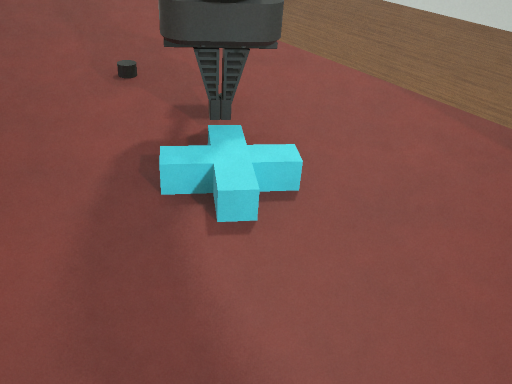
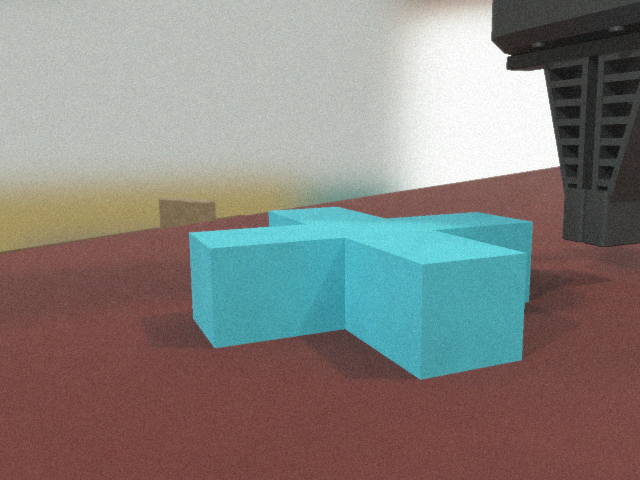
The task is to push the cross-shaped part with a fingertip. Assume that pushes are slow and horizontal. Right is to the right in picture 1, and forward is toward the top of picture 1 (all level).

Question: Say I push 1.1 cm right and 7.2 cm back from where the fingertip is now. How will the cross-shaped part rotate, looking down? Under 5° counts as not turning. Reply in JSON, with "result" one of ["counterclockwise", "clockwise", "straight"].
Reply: {"result": "straight"}
